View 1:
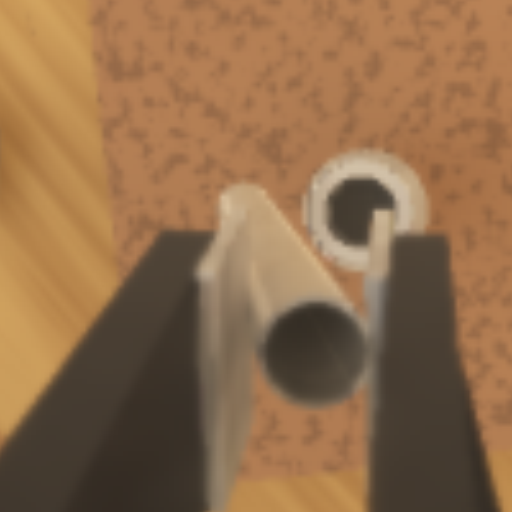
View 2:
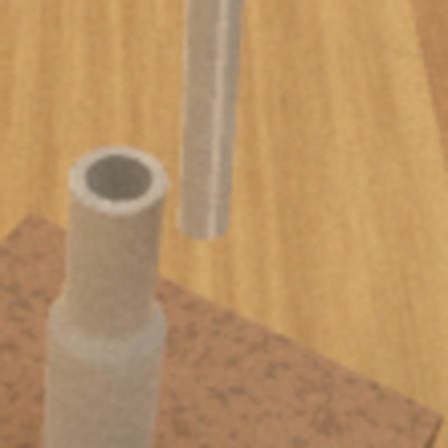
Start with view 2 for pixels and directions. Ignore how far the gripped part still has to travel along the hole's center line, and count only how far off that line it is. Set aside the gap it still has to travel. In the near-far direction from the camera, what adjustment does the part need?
Move it farther from the camera.

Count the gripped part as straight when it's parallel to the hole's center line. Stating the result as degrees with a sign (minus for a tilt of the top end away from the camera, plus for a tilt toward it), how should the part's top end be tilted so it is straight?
+8°

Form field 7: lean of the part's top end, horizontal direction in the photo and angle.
Left, 4°

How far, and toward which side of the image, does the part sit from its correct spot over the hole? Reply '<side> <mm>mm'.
right 15mm

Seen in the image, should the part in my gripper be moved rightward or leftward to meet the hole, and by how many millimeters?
Leftward, 15 mm
